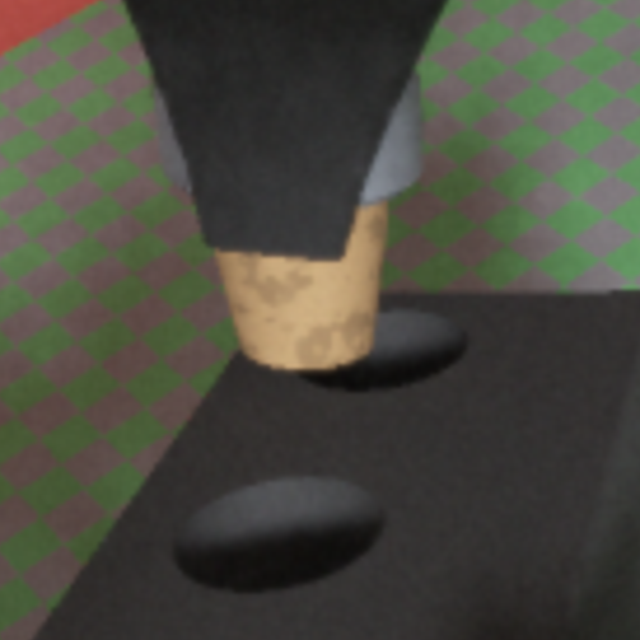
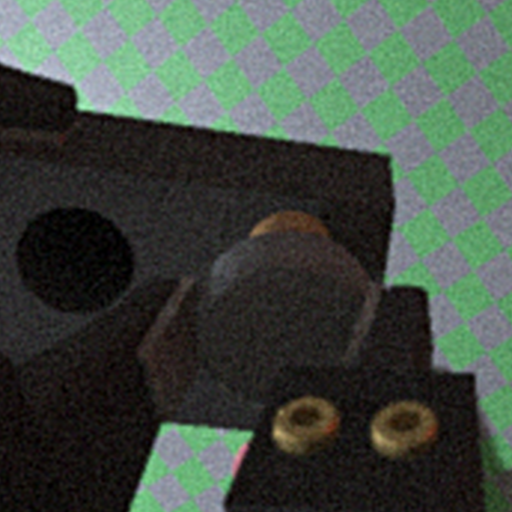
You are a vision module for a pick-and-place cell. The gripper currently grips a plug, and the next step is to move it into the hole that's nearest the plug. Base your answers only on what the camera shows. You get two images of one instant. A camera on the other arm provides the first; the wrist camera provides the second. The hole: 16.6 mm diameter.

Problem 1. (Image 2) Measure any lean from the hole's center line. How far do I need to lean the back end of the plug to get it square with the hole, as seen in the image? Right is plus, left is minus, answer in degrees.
-4°
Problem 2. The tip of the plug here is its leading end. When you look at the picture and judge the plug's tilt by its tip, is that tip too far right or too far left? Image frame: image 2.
The tip is too far left.
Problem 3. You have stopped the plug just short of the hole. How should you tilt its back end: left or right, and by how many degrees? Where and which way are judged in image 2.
Left, 4°
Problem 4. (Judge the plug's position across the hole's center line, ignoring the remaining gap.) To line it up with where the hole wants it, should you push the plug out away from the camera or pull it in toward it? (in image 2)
Push out
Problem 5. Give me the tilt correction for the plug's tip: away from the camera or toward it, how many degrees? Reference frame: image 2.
Away from the camera, 7°
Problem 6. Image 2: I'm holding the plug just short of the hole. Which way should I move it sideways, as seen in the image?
Right.
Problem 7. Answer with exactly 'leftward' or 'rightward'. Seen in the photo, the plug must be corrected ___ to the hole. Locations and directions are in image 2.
rightward
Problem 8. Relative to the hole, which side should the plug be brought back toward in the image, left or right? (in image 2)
Right
